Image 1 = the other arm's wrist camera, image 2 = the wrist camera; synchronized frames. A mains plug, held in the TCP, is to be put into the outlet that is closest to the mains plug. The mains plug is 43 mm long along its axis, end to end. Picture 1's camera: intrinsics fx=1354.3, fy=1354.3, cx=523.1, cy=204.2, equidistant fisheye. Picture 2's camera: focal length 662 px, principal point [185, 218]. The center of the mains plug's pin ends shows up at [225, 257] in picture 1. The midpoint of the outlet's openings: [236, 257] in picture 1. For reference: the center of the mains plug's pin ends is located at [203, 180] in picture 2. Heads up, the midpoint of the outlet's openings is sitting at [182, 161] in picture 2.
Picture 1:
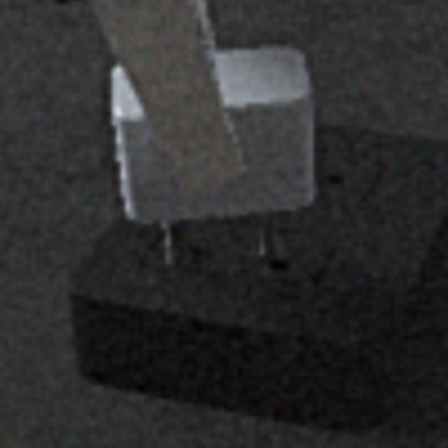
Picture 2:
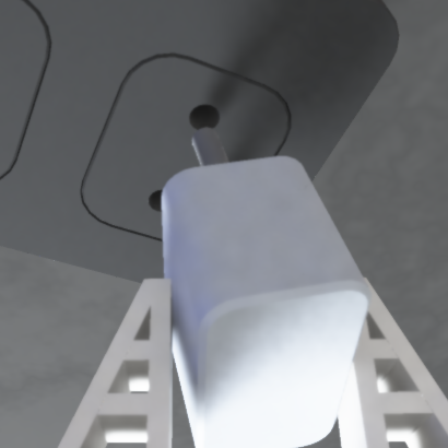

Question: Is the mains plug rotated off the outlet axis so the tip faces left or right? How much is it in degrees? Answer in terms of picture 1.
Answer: 3° right
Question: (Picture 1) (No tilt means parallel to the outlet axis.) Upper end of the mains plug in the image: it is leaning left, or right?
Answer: left
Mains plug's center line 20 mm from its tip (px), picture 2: [232, 261]
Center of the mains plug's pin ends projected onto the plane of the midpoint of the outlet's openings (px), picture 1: [225, 267]
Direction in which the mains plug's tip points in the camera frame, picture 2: [-0.21, -0.67, 0.72]
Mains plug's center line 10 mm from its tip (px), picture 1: [221, 218]
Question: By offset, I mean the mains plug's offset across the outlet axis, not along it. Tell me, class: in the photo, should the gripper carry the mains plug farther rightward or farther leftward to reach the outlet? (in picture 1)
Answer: It should carry it farther rightward.
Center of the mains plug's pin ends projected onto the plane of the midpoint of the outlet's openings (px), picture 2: [202, 172]
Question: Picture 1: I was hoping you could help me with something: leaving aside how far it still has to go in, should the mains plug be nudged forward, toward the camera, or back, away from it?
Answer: back
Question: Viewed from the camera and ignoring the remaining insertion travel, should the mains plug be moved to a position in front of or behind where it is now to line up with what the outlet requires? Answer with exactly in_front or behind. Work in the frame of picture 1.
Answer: behind
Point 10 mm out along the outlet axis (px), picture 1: [236, 215]
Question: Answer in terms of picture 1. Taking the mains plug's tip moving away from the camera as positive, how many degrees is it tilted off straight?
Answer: 9°
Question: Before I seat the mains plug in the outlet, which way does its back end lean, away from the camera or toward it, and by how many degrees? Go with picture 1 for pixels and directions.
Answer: Toward the camera, by 9 degrees.
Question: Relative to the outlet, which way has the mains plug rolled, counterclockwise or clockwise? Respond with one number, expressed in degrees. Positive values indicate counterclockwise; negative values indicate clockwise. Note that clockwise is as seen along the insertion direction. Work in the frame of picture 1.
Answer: +24
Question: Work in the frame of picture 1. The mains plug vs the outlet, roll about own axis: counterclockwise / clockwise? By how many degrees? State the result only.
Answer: 24° counterclockwise
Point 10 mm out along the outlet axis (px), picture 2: [184, 195]
